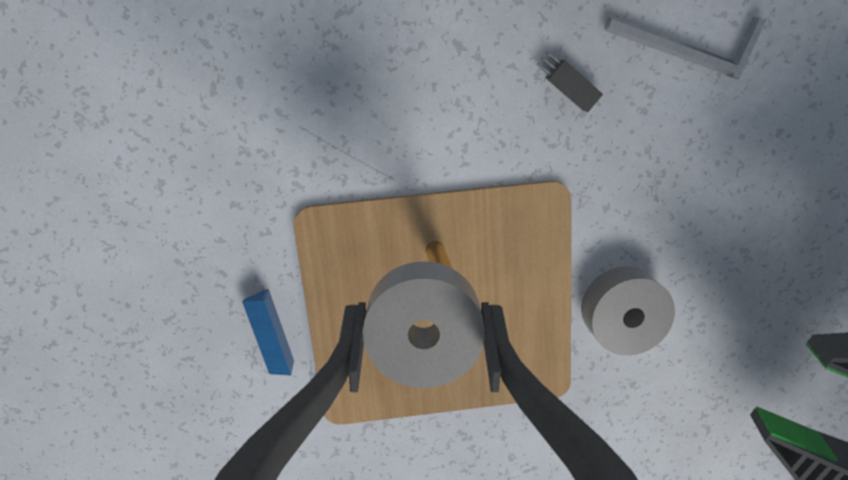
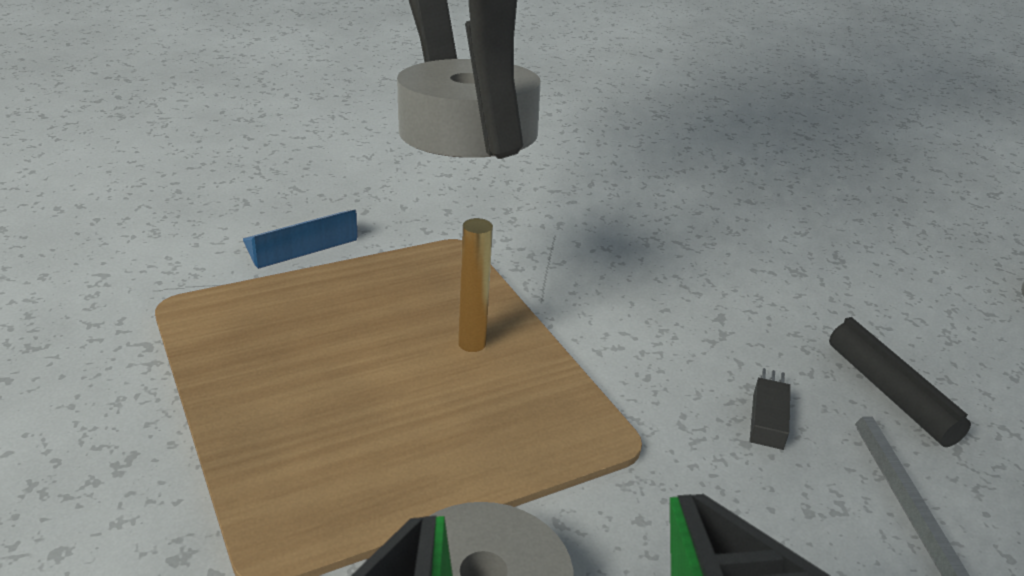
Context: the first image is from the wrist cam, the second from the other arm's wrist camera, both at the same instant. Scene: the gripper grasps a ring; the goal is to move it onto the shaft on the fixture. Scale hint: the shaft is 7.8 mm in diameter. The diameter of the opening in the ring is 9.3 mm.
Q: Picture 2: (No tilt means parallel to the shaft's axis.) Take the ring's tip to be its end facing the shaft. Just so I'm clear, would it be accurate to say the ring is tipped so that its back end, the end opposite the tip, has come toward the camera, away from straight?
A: No

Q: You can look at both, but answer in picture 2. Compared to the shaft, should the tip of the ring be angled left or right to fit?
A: Left.

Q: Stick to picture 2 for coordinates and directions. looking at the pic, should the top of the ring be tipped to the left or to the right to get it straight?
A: right

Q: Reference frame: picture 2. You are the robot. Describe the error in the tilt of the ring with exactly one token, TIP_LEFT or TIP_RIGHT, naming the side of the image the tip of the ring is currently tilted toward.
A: TIP_RIGHT

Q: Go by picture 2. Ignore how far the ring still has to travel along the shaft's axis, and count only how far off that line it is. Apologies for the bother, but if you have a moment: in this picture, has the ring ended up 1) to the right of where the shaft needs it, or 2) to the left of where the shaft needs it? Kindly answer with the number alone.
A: 2

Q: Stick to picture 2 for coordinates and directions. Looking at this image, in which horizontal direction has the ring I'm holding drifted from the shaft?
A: To the left.

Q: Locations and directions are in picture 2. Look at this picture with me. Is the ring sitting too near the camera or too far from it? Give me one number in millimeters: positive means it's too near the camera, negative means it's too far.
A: -9.9 mm
